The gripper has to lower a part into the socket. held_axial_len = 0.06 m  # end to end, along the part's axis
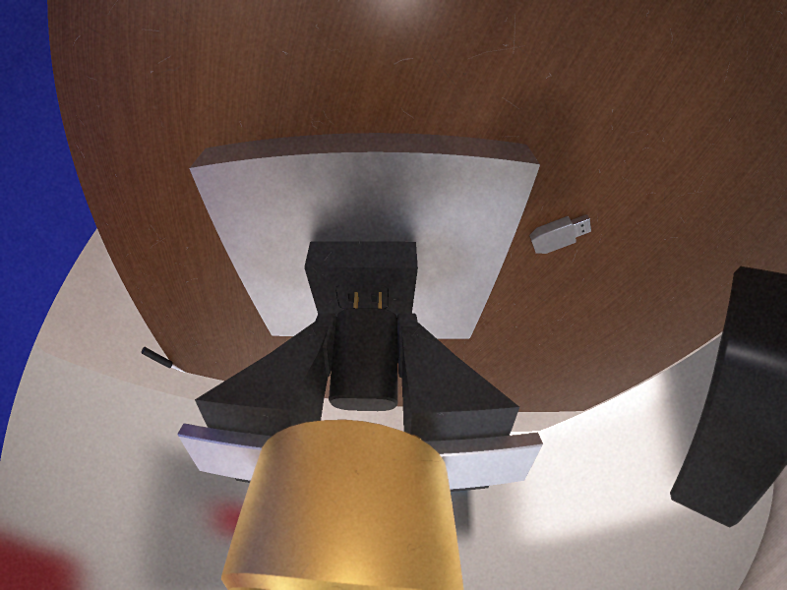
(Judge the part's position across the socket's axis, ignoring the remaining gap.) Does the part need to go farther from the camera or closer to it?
Farther from the camera, by 3.2 mm.
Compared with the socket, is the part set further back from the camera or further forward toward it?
Further forward
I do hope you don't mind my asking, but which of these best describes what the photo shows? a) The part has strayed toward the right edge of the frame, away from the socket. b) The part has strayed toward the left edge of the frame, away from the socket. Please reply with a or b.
a
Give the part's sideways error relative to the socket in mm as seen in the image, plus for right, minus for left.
+3.2 mm
